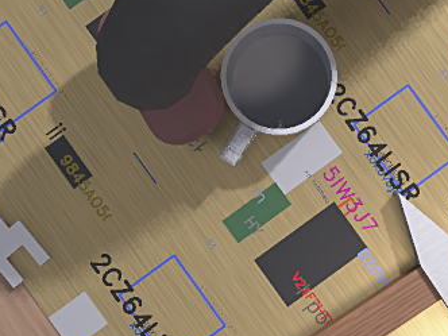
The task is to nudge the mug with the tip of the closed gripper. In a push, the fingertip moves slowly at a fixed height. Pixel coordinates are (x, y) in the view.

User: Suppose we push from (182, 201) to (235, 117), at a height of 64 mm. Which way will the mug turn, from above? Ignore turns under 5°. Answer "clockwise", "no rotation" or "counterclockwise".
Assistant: no rotation
